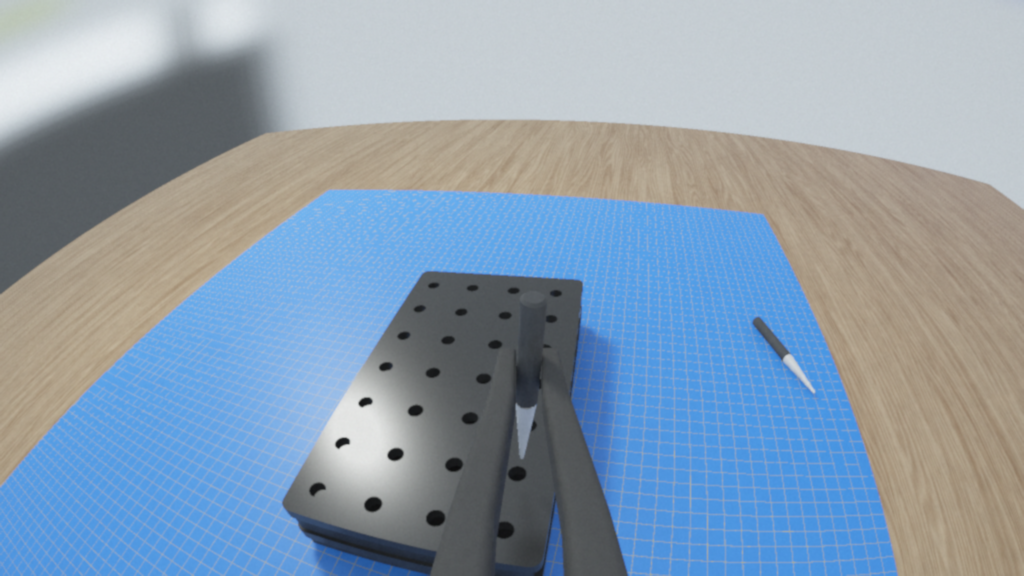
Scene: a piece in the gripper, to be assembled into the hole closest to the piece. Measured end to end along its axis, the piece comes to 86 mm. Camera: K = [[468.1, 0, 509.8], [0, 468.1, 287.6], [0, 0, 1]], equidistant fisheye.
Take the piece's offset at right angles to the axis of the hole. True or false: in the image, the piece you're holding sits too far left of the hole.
False
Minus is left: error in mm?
2 mm
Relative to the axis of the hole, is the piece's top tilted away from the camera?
no
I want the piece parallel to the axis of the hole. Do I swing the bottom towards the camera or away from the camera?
towards
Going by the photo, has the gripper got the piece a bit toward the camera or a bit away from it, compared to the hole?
A bit toward the camera, 2 mm.
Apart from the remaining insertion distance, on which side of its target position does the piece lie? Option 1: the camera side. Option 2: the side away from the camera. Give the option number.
1
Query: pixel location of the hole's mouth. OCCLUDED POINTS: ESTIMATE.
(517, 473)
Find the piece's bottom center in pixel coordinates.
(521, 457)
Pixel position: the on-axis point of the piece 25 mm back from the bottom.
(524, 422)
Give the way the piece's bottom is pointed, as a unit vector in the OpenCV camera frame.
[-0.03, 0.81, 0.58]
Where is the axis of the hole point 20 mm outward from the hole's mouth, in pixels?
(515, 447)
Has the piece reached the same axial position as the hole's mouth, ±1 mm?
no
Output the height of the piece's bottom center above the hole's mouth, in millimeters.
15
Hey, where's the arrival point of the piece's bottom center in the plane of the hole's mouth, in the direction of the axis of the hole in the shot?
(522, 476)
